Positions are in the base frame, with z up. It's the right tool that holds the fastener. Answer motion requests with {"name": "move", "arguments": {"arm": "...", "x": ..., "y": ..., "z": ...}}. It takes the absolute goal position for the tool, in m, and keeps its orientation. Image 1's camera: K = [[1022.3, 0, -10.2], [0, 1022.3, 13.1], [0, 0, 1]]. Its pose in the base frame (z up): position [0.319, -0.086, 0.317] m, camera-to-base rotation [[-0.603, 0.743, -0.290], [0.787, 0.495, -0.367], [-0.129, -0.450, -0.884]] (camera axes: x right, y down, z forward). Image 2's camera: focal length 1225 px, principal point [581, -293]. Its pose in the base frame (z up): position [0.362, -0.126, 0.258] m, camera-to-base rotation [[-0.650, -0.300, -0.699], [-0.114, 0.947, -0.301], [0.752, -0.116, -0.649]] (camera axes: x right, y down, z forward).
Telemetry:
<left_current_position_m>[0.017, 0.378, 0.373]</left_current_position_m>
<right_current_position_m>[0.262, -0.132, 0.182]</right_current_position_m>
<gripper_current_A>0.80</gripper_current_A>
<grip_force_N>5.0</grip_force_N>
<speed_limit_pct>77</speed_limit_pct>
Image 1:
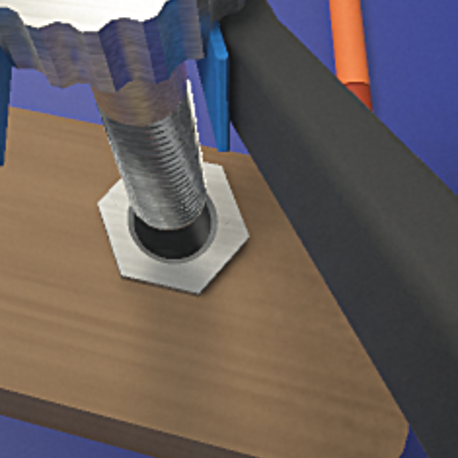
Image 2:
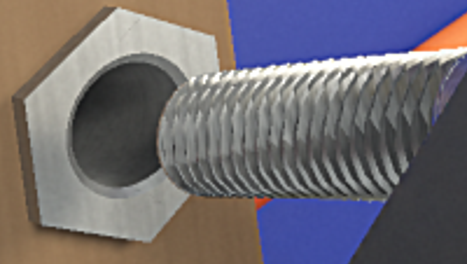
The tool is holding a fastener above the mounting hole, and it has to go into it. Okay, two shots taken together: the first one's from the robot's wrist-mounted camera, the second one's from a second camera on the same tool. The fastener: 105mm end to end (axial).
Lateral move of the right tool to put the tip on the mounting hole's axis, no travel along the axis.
{"name": "move", "arguments": {"arm": "right", "x": 0.261, "y": -0.131, "z": 0.182}}
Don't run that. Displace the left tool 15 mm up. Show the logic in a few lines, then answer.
Now at [0.017, 0.378, 0.373]
Move by [0.000, 0.000, 0.015]
x: 0.017 + 0.000 = 0.017
y: 0.378 + 0.000 = 0.378
z: 0.373 + 0.015 = 0.388
Answer: {"name": "move", "arguments": {"arm": "left", "x": 0.017, "y": 0.378, "z": 0.388}}
